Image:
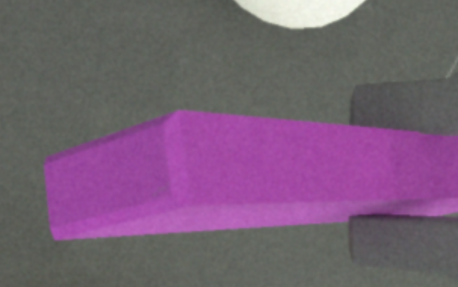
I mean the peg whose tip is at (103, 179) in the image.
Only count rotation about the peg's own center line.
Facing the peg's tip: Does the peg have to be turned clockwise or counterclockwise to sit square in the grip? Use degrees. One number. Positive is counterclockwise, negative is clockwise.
-11
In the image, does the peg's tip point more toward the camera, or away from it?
toward
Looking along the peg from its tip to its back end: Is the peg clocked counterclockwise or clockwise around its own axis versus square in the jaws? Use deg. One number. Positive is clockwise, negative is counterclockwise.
-11
